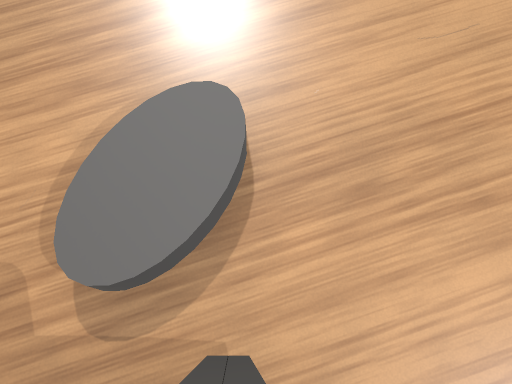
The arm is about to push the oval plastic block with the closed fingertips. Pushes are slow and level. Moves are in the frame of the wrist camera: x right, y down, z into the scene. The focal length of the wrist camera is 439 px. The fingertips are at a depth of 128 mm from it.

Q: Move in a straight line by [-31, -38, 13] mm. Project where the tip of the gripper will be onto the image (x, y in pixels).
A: [135, 233]

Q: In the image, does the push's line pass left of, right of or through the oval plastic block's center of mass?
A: Left of it

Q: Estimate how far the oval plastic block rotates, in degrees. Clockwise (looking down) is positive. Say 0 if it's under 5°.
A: 21
